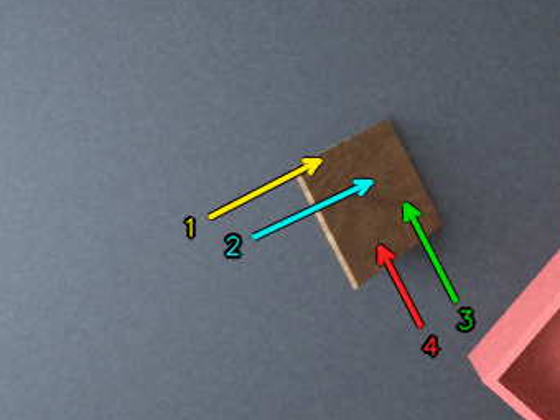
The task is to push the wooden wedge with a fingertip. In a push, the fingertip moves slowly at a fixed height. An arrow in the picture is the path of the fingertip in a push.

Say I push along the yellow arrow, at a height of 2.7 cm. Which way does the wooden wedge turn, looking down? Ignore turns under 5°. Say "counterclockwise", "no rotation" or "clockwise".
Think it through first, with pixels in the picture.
The push goes from (210, 216) to (318, 160).
In the picture, it goes mostly right.
The center of mass is at (357, 203).
The push's line passes above the center of mass.
Pushing right, above the center of mass, turns it clockwise.
Answer: clockwise
